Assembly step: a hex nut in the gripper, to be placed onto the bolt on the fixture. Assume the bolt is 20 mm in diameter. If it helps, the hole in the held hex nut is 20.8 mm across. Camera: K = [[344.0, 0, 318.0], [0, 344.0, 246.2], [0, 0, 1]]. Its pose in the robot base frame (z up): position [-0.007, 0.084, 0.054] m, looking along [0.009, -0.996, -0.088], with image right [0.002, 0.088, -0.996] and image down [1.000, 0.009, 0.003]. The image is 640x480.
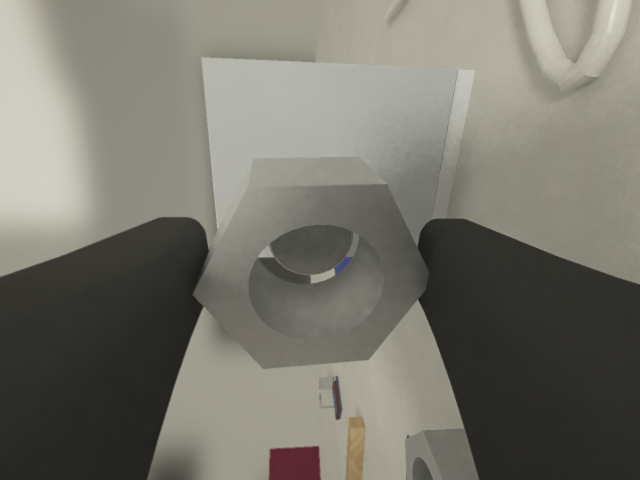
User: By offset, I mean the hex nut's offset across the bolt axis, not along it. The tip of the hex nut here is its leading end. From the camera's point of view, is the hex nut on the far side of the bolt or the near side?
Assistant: The near side

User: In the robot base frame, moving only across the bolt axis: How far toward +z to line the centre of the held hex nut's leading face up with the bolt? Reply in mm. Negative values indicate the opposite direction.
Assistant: -1.3
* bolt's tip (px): [310, 238]

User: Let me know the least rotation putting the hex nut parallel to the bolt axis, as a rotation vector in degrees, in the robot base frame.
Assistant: [2, -1, 2]
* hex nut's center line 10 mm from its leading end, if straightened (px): [310, 262]

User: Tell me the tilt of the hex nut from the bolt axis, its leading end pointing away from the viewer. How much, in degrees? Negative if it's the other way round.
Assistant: -3

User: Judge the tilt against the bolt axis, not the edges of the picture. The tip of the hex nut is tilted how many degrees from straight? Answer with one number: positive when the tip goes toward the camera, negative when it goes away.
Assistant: +3°
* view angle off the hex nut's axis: 26 deg
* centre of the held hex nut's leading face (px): [307, 239]

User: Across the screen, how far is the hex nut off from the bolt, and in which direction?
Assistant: 0.8 mm to the left
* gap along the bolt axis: 8.4 mm
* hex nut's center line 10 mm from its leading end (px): [312, 264]
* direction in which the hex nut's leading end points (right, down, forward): [-0.12, -0.45, 0.88]
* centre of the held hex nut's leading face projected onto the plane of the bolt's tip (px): [305, 224]

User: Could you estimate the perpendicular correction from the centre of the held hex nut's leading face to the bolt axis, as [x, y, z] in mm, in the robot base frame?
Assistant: [3.1, -1.4, -1.3]

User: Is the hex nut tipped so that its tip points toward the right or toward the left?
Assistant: Its tip points toward the left.

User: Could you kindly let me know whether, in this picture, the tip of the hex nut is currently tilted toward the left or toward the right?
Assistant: The tip is tilted toward the left.
